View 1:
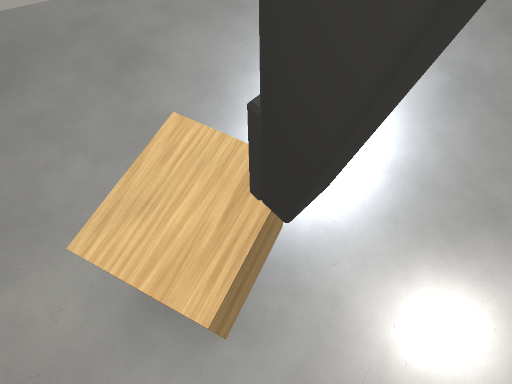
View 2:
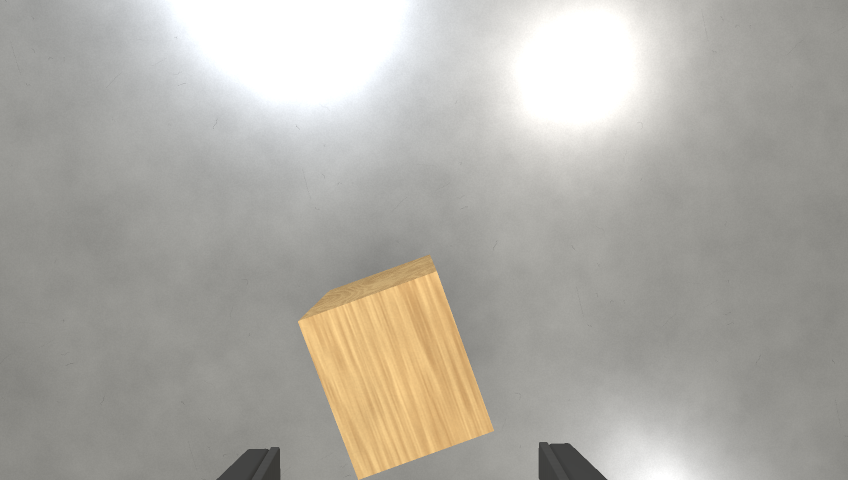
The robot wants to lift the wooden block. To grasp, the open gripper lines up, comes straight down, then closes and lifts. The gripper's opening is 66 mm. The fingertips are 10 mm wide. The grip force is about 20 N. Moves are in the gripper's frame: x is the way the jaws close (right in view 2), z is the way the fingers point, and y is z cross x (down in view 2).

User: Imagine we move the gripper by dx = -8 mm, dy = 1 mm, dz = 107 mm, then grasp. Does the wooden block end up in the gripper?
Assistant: No

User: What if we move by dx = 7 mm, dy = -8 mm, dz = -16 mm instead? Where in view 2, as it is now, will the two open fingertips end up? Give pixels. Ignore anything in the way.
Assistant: [291, 468] and [586, 462]

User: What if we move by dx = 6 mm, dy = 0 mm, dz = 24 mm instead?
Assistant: [320, 422] and [535, 418]

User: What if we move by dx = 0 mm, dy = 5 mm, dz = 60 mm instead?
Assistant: [323, 394] and [496, 391]

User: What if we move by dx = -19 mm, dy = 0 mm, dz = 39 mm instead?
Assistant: [256, 403] and [452, 400]
